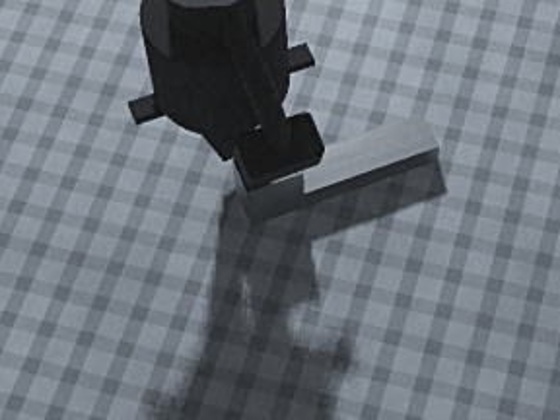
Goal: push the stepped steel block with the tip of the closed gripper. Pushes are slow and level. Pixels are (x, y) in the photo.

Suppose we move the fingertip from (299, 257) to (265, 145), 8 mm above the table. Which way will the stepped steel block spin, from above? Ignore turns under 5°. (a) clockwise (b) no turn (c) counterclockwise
a
